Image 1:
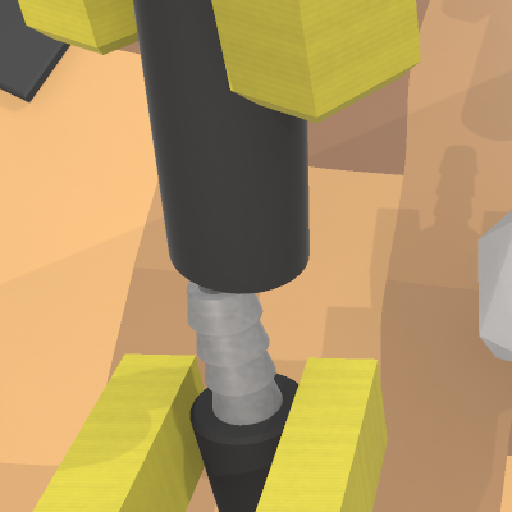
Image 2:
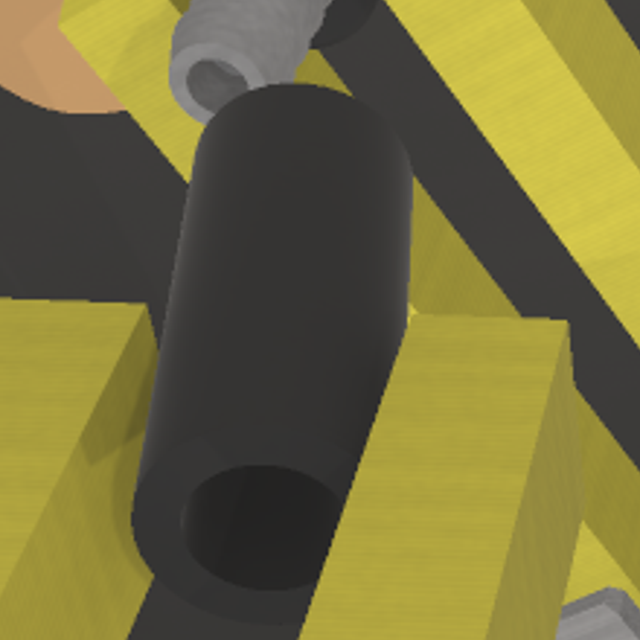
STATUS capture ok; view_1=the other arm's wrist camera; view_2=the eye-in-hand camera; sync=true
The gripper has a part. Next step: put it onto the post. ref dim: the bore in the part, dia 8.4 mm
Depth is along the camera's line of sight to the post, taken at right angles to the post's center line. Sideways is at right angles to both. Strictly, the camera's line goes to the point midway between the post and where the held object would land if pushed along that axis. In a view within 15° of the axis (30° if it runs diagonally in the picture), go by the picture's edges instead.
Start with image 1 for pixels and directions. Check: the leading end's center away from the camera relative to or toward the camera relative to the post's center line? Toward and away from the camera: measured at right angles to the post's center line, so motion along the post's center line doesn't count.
toward

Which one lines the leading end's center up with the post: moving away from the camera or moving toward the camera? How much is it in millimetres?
away, 6.6 mm

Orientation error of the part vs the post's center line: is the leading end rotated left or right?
left

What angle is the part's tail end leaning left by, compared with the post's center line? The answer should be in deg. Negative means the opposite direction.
-6

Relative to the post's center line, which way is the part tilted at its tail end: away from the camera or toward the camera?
toward

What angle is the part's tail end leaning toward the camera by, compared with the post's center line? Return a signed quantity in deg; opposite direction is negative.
8

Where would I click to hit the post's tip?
x=217, y=283

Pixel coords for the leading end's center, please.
x=240, y=252

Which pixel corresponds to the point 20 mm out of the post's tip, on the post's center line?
x=171, y=103

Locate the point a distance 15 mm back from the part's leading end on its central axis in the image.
x=230, y=116

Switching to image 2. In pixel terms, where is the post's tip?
x=217, y=87

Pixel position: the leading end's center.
x=304, y=175

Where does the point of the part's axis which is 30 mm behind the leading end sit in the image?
x=272, y=474

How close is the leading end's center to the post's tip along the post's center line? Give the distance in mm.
7.2 mm

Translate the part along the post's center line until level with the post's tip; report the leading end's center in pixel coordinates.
x=330, y=116

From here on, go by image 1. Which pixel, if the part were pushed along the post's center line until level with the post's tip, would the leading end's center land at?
x=254, y=312

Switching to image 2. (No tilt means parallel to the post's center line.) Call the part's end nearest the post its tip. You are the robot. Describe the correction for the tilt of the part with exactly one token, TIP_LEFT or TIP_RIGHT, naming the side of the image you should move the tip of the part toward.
TIP_RIGHT

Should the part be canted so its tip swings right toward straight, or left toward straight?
Right
